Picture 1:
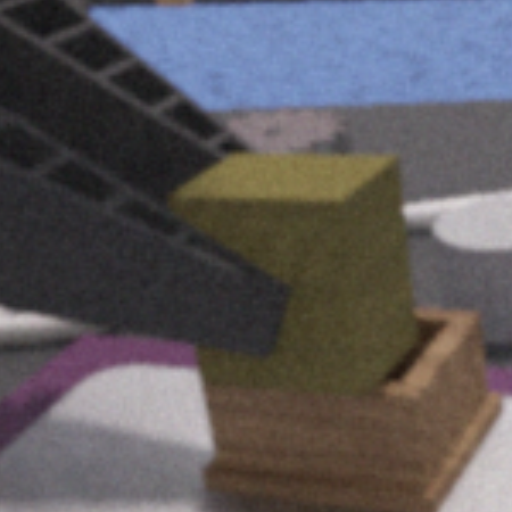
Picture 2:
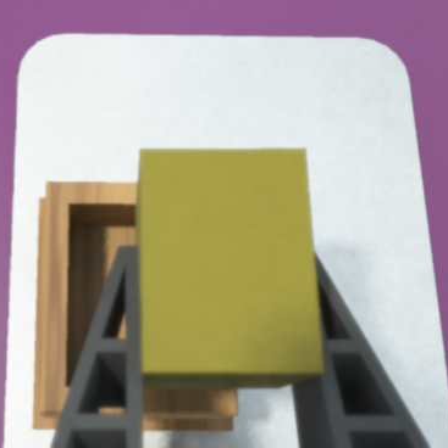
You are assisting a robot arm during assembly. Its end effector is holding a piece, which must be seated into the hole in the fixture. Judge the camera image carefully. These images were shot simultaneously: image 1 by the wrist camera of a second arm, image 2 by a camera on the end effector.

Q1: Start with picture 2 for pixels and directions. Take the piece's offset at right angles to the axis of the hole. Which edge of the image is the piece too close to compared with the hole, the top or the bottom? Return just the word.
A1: bottom
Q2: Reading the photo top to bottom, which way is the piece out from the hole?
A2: Toward the bottom
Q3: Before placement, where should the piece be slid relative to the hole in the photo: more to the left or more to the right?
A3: It should be slid more to the left.
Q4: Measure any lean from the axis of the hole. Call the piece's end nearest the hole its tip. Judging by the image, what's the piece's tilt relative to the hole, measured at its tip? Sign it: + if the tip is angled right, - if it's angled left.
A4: 2.8°
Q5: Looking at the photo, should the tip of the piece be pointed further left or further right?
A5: It should be pointed further left.
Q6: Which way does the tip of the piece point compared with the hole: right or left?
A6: Right
